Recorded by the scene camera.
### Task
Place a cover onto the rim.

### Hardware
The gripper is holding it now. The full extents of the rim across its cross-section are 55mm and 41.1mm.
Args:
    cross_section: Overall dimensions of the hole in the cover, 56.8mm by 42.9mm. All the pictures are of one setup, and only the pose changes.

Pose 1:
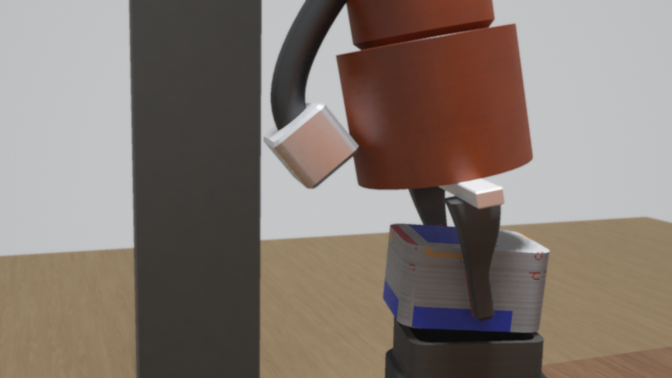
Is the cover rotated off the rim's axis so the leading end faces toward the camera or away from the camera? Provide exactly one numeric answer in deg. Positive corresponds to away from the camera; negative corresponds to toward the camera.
-1

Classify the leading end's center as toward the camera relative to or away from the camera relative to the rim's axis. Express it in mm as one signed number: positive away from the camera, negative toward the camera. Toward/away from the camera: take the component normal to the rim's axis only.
7

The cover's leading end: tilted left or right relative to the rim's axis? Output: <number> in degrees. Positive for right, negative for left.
-4
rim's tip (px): (465, 326)
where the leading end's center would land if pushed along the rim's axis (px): (457, 320)

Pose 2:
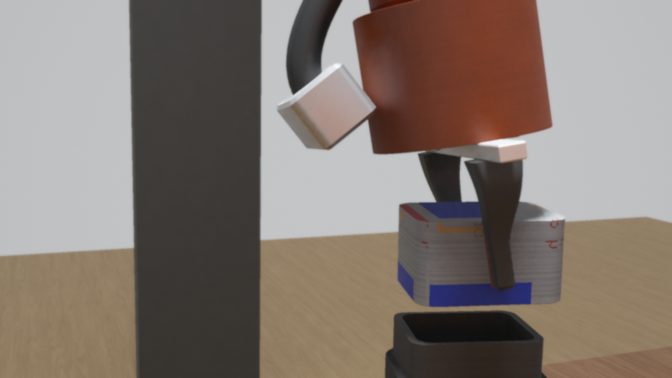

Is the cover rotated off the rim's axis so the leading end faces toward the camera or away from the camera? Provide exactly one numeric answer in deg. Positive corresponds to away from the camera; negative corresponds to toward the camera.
0

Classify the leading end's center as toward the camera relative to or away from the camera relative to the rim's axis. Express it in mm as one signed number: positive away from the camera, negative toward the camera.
1

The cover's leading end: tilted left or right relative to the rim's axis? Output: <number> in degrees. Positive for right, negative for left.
1
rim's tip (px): (465, 326)
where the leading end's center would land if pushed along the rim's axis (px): (473, 326)

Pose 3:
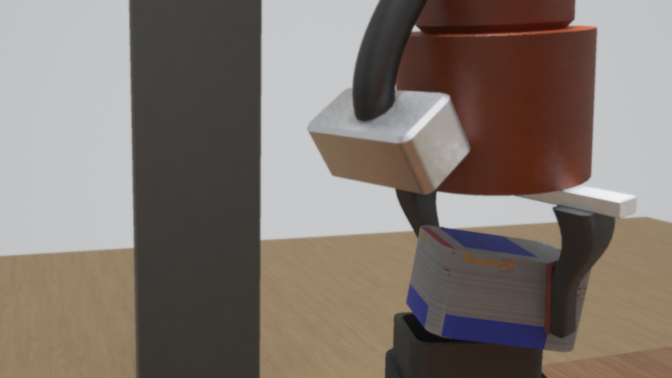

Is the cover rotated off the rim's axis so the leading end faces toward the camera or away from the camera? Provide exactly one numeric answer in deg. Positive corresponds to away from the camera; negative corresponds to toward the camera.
-2

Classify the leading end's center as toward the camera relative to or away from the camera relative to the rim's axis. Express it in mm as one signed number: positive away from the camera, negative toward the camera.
-10

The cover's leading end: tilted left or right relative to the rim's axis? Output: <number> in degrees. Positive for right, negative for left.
-8
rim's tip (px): (465, 326)
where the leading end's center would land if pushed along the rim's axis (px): (485, 336)

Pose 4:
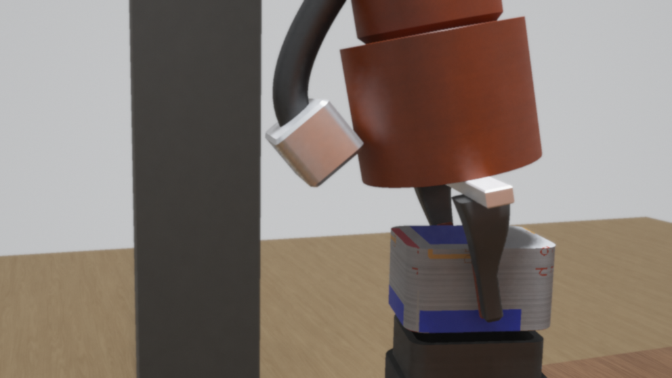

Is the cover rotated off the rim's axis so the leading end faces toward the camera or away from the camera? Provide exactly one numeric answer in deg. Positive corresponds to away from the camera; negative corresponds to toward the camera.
0

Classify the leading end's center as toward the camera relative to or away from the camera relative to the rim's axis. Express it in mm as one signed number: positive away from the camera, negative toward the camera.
0

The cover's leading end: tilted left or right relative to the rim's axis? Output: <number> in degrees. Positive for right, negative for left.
0
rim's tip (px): (465, 326)
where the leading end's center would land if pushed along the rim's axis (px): (465, 326)

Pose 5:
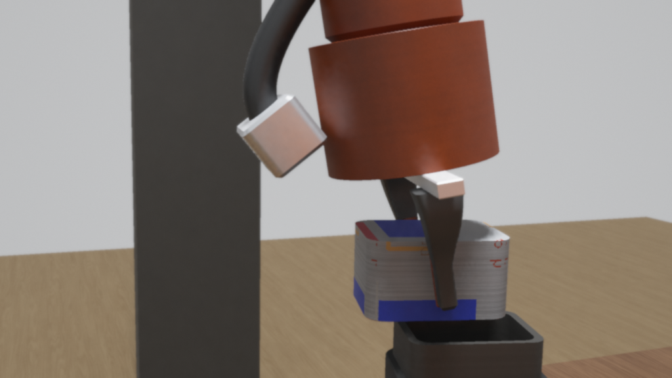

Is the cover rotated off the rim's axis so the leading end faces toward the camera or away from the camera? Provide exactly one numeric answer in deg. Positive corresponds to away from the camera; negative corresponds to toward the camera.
0

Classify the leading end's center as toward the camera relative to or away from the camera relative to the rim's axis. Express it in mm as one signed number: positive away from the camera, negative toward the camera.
11

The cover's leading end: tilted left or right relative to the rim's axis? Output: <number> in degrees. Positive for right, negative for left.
0
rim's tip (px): (465, 326)
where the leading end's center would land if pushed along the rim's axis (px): (425, 315)

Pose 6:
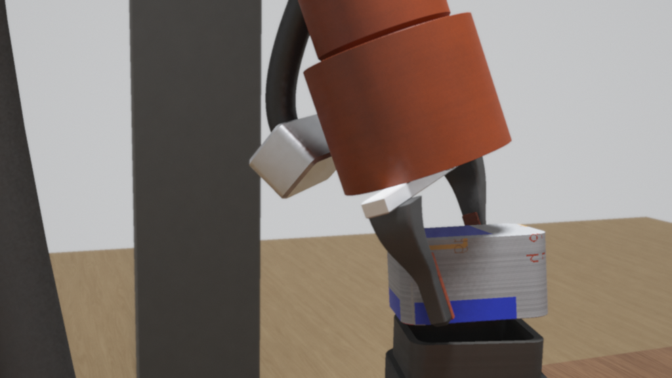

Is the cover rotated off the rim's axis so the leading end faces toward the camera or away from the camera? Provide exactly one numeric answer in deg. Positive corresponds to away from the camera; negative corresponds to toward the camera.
-5

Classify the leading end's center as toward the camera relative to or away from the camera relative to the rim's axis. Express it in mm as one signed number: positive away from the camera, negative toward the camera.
4

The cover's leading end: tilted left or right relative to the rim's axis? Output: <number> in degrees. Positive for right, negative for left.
5
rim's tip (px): (465, 326)
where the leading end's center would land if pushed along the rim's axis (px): (464, 323)

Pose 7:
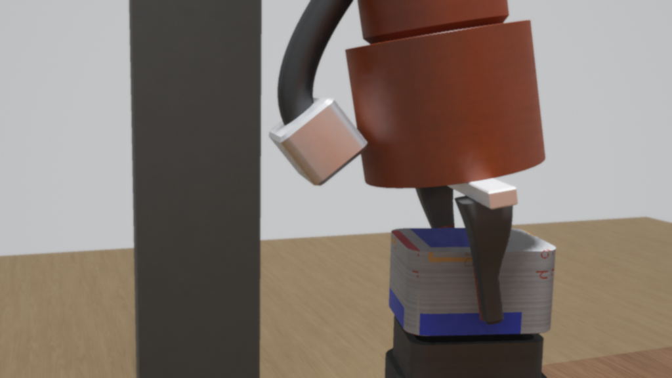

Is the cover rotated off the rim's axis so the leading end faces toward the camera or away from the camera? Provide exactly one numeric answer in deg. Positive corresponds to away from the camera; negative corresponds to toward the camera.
0

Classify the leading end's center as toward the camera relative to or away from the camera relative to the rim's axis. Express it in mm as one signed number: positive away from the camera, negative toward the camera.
0

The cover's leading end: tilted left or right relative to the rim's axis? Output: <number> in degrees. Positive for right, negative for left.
0
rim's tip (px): (465, 326)
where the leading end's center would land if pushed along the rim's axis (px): (465, 326)

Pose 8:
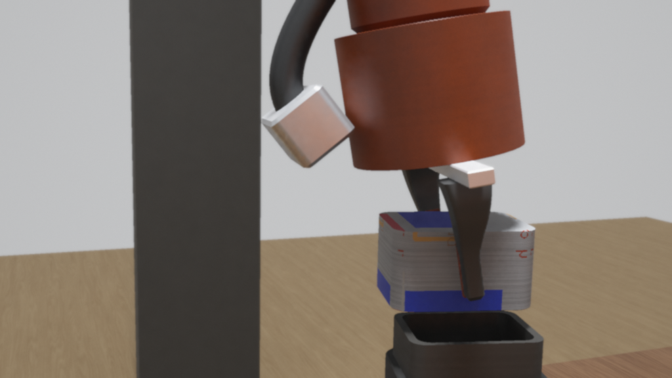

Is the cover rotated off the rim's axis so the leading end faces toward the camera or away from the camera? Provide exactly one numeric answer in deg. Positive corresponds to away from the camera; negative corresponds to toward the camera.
0

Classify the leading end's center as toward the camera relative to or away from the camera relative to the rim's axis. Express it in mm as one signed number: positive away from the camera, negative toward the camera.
13

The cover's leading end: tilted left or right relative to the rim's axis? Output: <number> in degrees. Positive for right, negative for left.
0
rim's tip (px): (465, 326)
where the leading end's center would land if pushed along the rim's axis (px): (449, 315)
